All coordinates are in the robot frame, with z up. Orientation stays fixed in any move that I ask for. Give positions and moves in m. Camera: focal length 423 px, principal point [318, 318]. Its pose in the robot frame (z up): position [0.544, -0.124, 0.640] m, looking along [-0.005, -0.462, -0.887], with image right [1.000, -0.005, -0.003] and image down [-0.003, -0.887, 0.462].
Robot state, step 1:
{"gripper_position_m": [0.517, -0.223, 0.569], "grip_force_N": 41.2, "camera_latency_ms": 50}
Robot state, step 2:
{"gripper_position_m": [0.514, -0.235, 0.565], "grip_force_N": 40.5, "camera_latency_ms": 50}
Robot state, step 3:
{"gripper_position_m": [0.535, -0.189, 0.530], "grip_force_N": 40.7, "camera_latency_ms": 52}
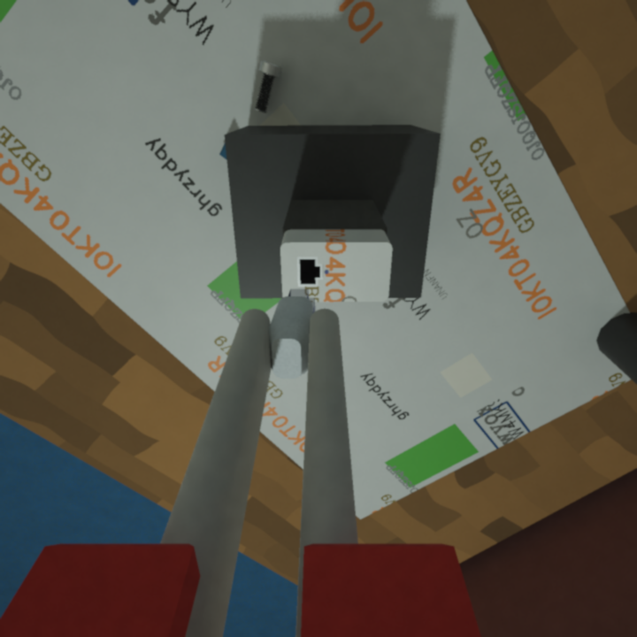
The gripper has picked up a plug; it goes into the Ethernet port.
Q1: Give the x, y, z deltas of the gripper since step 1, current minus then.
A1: [0.018, 0.034, -0.039]
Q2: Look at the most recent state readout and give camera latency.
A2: 52 ms
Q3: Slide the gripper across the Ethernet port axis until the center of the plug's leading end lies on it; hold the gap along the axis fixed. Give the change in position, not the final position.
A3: [0.002, -0.004, 0.000]
